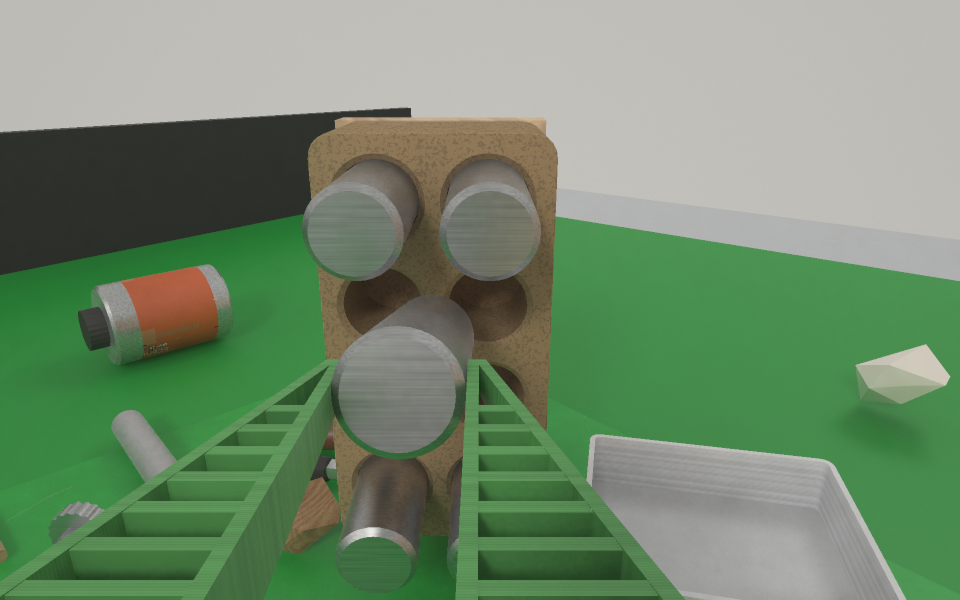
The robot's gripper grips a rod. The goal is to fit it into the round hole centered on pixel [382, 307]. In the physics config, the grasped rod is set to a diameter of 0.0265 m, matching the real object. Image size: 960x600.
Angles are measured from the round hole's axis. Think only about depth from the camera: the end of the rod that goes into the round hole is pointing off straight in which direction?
Away from the camera
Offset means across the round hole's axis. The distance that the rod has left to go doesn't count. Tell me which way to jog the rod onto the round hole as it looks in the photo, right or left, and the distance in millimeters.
Left, 18.1 millimeters
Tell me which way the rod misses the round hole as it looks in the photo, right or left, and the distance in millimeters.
Right, 18.1 millimeters
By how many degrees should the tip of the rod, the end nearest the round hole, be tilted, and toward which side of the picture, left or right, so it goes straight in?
5° to the left
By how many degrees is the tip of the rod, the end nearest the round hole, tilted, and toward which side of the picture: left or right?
5° to the right
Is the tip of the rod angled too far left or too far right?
Too far right
